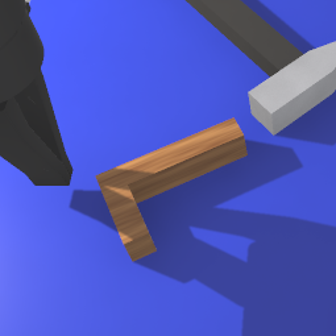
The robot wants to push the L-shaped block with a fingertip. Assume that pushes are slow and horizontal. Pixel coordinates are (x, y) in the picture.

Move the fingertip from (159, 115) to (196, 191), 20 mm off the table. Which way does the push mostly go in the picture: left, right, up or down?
down

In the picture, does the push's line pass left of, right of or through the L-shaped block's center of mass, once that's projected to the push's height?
Right of it

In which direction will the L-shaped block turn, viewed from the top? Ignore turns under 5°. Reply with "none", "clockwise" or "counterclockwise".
clockwise
